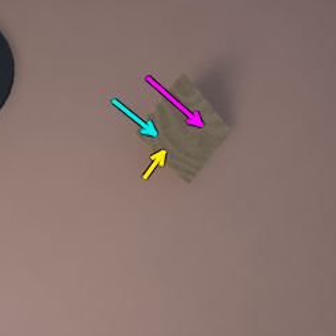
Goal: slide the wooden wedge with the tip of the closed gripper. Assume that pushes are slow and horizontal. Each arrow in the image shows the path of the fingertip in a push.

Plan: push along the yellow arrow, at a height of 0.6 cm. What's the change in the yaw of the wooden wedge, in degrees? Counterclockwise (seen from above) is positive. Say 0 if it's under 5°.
0
